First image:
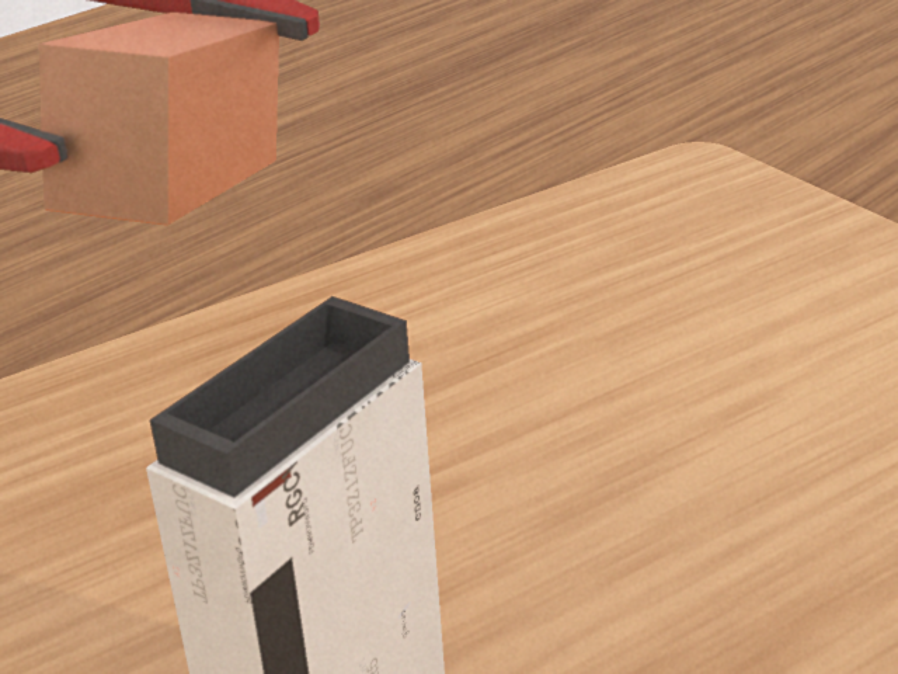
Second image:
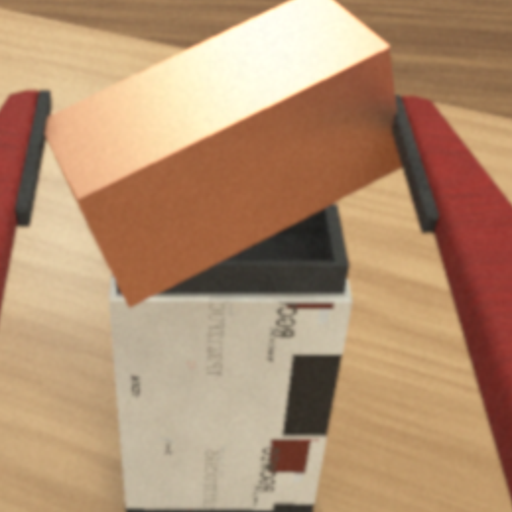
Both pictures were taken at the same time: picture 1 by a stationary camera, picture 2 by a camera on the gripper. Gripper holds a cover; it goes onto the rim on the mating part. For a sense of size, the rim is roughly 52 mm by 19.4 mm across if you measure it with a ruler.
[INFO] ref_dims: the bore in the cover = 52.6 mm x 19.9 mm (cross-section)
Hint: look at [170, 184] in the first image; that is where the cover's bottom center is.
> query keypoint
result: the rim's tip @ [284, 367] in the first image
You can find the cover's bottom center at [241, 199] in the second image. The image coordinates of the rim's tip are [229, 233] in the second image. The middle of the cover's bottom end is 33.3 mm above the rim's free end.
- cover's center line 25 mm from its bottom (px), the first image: [170, 48]
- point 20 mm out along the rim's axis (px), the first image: [271, 276]
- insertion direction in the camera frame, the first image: [0.05, 0.85, 0.53]
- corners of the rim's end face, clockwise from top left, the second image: [118, 203], [337, 203], [349, 265], [114, 264]
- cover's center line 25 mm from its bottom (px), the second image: [211, 98]
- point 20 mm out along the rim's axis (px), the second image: [232, 168]
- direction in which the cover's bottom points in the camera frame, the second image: [0.26, 0.73, 0.63]
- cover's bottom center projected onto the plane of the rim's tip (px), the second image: [235, 313]
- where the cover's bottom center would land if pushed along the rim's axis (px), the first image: [197, 335]
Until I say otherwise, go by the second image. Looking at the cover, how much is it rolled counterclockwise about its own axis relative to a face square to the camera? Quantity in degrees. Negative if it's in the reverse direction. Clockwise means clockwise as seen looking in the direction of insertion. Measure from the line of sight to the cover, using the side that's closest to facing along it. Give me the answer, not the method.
14.9
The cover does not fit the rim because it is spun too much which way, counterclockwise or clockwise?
counterclockwise
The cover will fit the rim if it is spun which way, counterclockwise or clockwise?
clockwise
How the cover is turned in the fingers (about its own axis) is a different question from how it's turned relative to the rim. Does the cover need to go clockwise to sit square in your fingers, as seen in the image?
Yes
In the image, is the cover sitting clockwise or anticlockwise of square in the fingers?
anticlockwise
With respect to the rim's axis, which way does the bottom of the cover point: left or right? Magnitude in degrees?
right, 13.7°
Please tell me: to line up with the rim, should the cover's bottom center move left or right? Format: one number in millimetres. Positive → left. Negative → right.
2
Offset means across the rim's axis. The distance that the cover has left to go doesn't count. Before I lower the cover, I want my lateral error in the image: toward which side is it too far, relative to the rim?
The right.
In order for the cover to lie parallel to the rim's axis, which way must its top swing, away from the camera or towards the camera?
away
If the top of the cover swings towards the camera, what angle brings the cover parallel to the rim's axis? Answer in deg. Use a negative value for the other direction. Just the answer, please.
-2.9
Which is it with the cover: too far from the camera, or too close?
Too close to the camera, 23 mm.
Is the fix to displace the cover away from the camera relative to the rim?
Yes
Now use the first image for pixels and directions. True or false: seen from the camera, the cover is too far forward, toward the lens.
False
